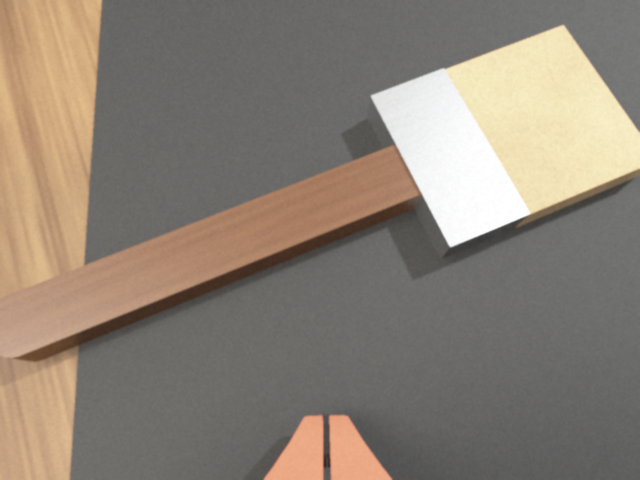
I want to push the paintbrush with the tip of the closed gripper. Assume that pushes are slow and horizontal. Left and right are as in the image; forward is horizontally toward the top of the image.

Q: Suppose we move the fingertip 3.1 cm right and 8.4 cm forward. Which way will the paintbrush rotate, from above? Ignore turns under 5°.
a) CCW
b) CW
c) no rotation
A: c
